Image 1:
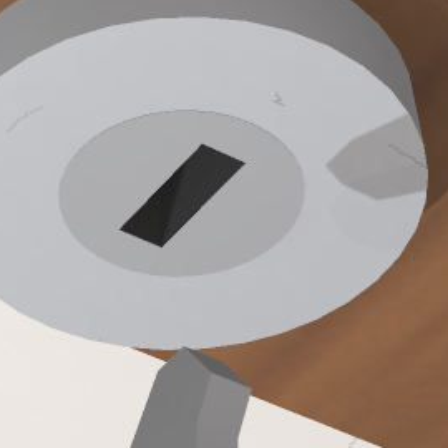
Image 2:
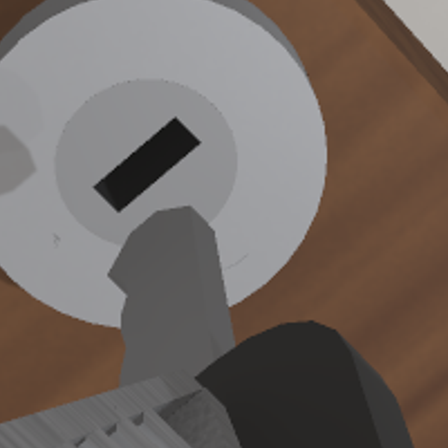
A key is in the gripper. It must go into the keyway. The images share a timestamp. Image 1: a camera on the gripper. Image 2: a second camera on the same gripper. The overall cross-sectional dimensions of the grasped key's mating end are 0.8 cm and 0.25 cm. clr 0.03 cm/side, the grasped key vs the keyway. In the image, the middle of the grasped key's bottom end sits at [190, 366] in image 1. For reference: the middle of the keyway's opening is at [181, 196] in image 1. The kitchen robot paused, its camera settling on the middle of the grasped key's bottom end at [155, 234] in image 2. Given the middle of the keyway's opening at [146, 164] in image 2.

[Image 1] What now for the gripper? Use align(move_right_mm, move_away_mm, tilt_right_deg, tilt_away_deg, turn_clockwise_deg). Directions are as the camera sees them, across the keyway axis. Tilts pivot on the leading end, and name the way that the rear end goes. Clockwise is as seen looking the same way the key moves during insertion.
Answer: align(0.1, -0.2, 0, 0, 0)

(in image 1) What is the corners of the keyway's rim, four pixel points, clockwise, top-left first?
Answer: [202, 142], [246, 162], [161, 247], [118, 229]

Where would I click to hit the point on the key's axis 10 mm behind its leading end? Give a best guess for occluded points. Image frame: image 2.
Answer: [162, 311]

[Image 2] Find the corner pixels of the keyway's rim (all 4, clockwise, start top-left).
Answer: [92, 186], [175, 116], [201, 142], [118, 212]

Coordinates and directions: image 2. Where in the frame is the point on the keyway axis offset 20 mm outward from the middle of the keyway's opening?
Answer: [159, 301]

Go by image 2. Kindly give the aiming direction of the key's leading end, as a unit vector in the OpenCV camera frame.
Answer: [-0.09, -0.22, 0.97]

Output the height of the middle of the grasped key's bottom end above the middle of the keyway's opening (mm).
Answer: 11.4

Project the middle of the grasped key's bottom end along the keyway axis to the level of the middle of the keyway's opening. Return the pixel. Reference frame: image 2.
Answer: [148, 163]

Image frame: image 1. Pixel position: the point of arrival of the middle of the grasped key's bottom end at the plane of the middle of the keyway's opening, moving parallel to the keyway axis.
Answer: [180, 198]
